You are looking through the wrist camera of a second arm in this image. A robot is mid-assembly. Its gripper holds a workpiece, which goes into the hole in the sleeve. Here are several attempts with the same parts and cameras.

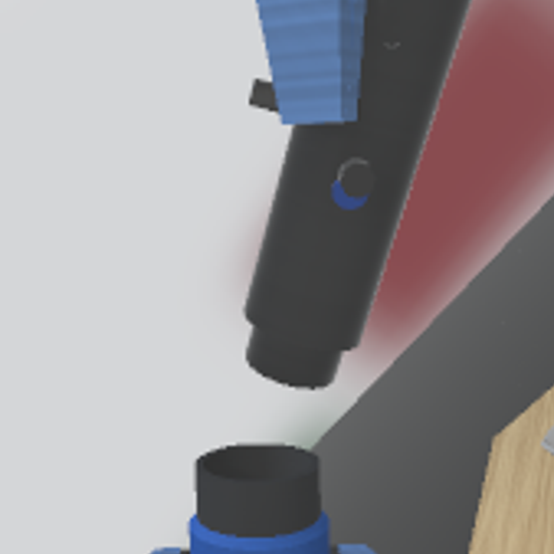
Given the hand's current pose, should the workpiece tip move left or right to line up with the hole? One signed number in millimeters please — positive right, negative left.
-6.0
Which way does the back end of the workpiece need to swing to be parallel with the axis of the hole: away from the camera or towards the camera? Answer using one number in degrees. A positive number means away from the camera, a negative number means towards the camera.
9
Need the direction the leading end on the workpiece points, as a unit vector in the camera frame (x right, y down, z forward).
[-0.24, 0.88, 0.40]

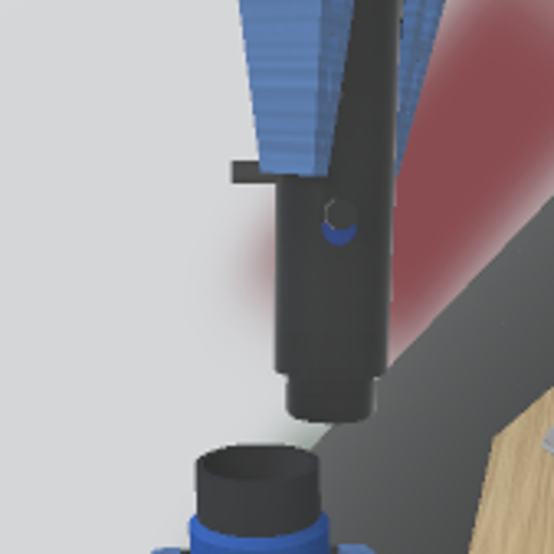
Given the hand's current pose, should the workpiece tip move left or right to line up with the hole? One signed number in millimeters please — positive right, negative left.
-13.2
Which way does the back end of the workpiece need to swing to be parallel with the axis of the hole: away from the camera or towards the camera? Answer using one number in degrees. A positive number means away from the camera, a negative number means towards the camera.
-1
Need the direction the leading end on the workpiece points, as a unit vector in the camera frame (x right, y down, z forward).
[0.01, 0.97, 0.23]

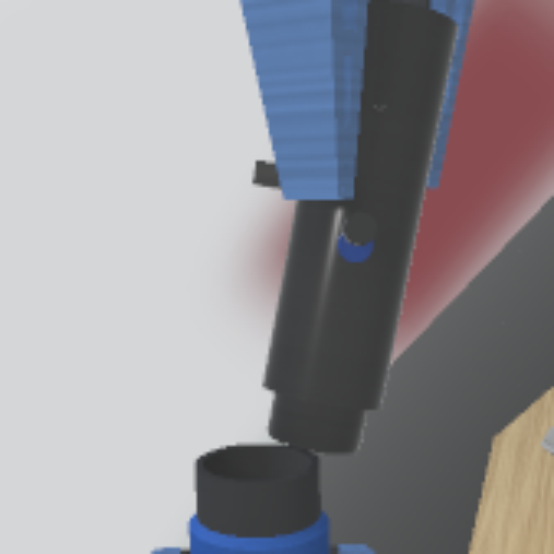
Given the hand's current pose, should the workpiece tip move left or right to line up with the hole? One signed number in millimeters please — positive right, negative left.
-9.8
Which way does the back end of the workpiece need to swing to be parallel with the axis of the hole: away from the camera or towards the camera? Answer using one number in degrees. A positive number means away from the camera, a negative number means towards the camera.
-7
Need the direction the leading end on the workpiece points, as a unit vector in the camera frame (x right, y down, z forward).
[-0.17, 0.97, 0.15]
